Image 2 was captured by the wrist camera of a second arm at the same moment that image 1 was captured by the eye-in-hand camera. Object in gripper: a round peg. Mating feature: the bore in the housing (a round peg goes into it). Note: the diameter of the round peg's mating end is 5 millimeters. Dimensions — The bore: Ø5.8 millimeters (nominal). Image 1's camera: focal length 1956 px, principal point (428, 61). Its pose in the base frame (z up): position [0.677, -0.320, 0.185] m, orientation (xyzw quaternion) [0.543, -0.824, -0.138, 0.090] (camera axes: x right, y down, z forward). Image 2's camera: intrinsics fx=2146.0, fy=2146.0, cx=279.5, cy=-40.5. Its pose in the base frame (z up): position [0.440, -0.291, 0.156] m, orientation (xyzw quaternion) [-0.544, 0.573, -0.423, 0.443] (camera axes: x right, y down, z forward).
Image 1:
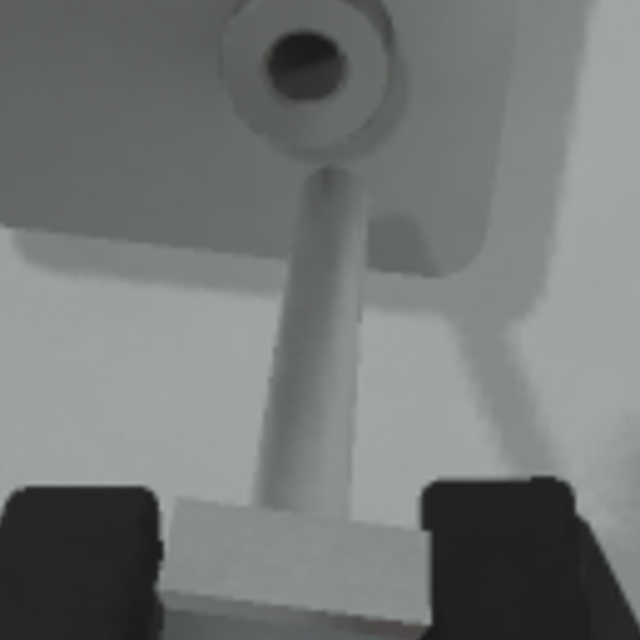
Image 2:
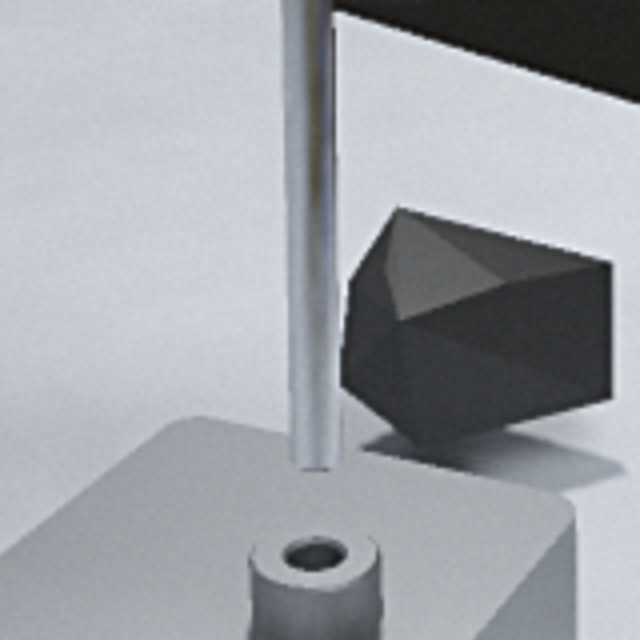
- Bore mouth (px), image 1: (305, 70)
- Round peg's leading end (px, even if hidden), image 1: (333, 196)
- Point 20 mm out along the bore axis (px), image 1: (286, 168)
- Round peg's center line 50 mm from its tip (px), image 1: (292, 570)
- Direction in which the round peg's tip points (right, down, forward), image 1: [-0.01, -0.28, 0.96]
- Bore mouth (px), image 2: (314, 553)
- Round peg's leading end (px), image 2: (316, 464)
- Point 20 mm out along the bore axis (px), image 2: (305, 372)
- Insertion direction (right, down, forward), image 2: [0.05, 0.97, 0.25]
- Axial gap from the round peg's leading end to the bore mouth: 12.9 mm
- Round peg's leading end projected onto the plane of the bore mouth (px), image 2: (321, 583)
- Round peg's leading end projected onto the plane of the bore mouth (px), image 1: (341, 131)
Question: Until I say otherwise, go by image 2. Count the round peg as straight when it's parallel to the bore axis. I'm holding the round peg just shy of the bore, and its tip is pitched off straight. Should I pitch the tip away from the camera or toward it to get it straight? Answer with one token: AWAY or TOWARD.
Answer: AWAY
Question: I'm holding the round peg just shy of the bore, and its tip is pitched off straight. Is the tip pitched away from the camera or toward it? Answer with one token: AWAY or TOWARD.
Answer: TOWARD
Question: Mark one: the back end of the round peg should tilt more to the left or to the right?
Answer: left
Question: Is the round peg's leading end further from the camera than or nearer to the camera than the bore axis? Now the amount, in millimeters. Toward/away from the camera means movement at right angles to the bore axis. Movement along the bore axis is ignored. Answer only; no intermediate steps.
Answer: Nearer, 5.7 mm
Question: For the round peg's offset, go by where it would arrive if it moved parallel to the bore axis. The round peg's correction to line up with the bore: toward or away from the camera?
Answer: Away
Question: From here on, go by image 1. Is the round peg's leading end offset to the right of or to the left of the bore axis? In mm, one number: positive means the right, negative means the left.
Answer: 3.5
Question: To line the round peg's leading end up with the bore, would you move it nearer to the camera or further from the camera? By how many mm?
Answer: Nearer, 4.5 mm
